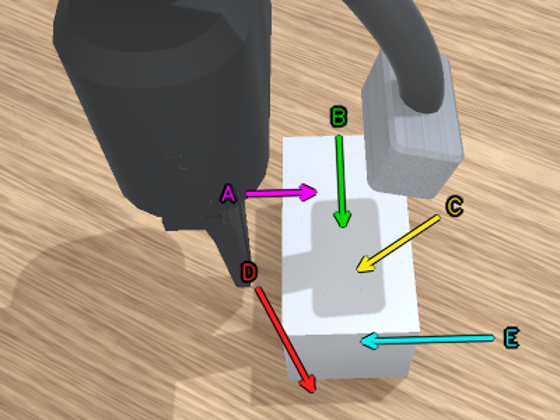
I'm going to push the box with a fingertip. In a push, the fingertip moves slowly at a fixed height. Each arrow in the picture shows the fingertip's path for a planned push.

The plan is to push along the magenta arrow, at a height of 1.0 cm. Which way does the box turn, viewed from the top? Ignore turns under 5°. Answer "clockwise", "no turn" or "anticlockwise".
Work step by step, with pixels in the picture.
The push goes from (247, 193) to (313, 192).
In the picture, it goes mostly right.
The center of mass is at (344, 256). Projected to the push's height, it's at (344, 271).
The push's line passes above the center of mass.
Pushing right, above the center of mass, turns it clockwise.
Answer: clockwise
